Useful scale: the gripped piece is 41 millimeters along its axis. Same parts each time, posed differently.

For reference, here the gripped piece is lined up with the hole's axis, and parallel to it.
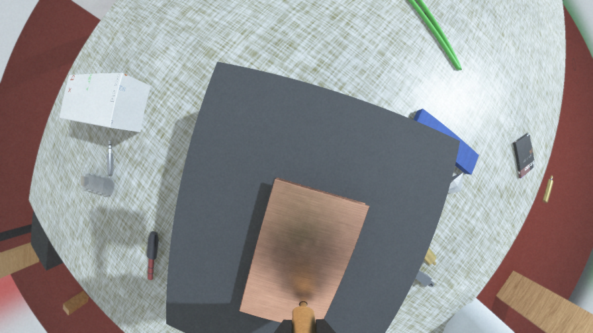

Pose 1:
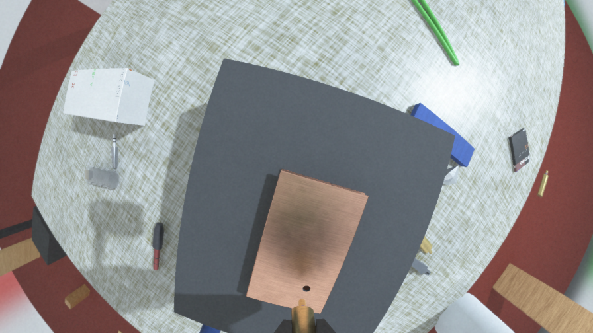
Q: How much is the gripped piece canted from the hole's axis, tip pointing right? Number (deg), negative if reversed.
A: -1
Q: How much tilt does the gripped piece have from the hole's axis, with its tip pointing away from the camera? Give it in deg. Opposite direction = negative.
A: -8

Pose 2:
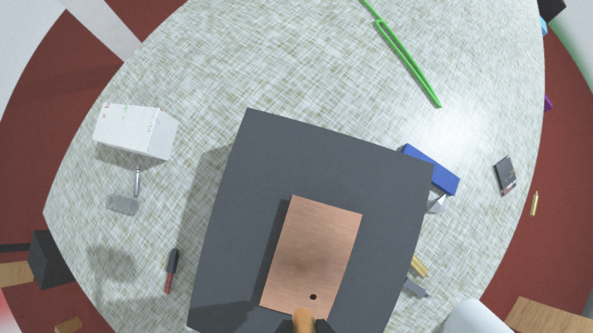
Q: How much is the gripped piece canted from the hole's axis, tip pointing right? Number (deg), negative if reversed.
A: 0
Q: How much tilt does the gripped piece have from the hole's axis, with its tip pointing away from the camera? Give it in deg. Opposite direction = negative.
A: 5

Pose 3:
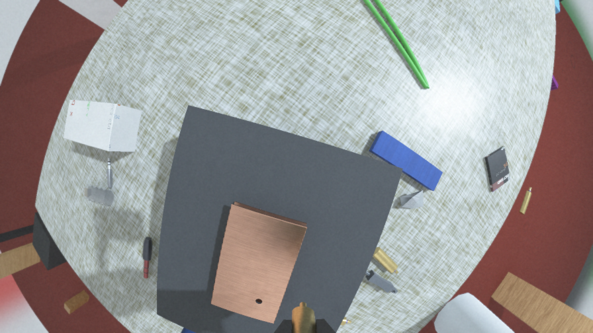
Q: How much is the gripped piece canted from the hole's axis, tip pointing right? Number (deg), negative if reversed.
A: 0
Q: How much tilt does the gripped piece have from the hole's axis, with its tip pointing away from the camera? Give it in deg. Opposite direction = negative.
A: 0

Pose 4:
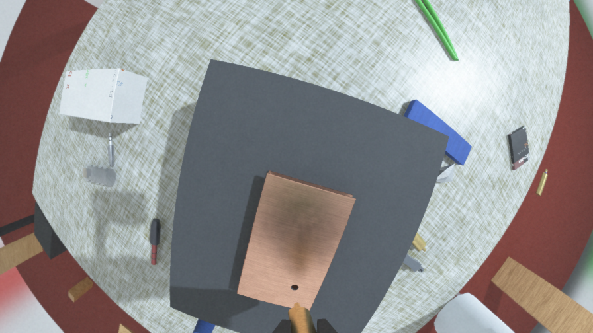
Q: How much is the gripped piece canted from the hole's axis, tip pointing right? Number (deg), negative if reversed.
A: -8
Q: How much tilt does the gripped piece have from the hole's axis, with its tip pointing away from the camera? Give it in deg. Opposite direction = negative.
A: 6

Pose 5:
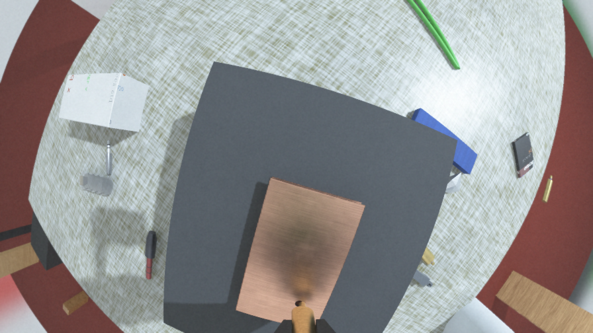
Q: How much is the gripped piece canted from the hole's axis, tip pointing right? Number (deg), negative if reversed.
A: -1
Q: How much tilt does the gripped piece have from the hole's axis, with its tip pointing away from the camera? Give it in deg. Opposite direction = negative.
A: -1

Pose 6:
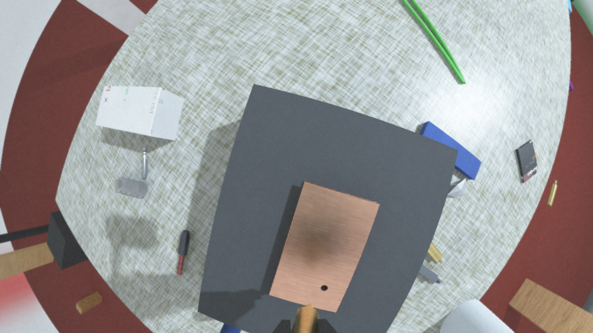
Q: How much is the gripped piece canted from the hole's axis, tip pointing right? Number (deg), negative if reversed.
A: 4
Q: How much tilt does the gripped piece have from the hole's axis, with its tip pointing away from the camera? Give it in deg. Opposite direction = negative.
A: 2

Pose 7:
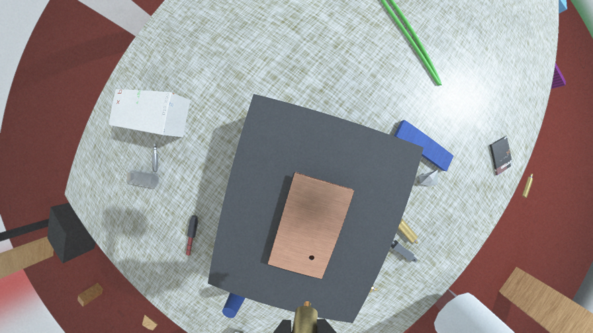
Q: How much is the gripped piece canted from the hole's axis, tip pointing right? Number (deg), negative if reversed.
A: 3
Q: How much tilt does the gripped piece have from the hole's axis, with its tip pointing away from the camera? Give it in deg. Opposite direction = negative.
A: -1
